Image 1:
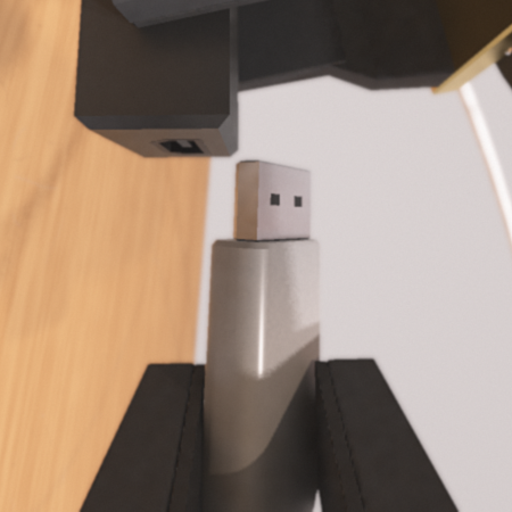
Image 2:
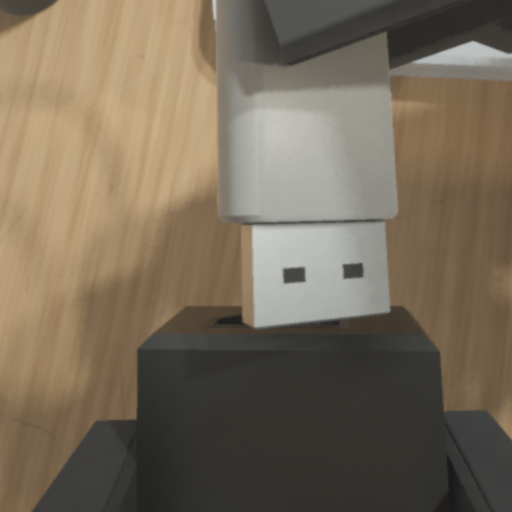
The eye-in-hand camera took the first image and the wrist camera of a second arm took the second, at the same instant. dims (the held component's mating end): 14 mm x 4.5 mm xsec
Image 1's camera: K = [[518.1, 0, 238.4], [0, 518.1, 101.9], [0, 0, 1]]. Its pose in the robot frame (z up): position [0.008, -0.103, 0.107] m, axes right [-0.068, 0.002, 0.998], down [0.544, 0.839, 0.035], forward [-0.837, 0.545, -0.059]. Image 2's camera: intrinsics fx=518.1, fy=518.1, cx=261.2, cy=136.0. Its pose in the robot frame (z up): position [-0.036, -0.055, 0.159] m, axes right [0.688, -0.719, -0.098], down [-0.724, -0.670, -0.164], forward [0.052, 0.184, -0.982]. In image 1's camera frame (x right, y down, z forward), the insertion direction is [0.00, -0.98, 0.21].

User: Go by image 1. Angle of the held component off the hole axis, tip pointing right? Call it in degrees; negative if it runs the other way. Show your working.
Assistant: Tip at [271, 165]
30 mm back along its center line: [265, 430]
If it were straight, that would be at [276, 431]
The difference has a component of 11.0 px left
At about 8.79 px/mm, that's 11.0 / 8.79 = 1.3 mm
Its back end leans asin(1.3 / 30) = 2° that way, so its tip points right
=> 2
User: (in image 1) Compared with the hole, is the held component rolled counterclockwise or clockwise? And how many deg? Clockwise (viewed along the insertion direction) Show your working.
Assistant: Across its tip, its midline runs from [256, 165] to [287, 165]
Matched to the hole, that would run from [253, 165] to [289, 166]
So it's rolled about 30° counterclockwise
=> Counterclockwise, 30 degrees
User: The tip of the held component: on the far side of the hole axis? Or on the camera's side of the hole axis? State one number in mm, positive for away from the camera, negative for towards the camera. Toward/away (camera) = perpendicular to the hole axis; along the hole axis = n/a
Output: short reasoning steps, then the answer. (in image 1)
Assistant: Image 1: tip at [271, 165], hole at [182, 147]
Image 2: tip at [314, 317], hole at [277, 320]
Let g be the gap along the axis, d the offset away from image 1's camera, and s the offset to the right in image 1
s ≈ 11.7 mm
In image 1 it looks 2.2 mm out along the axis: 0.99 g + 0.13 d - 0.01 s = 2.2
In image 2 it looks 3.4 mm across the axis (right is positive): -0.99 d - 0.15 s = 3.4
Solving: g = 3.0 mm, d = -5.2 mm
=> -5.2
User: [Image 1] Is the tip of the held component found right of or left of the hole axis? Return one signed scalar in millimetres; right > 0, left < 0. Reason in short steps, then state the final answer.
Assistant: Tip at [271, 165], hole at [182, 147]
Gap along the axis ≈ 3.0 mm
Pushed straight in, it lands at [271, 142]
Its miss has a component of 89.0 px right
Scale that way ≈ 7.61 px/mm
Offset = 89.0 / 7.61 = 11.7 mm
=> 11.7
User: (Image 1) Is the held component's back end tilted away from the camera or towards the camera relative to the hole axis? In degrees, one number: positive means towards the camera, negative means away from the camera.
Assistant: 0
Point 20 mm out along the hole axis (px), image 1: [179, 303]
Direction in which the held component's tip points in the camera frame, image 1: [0.04, -0.98, 0.21]
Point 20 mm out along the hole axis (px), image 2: [273, 149]
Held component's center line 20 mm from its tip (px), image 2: [306, 108]
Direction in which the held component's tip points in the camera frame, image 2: [0.02, 0.99, -0.16]
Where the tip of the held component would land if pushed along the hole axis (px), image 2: [315, 351]
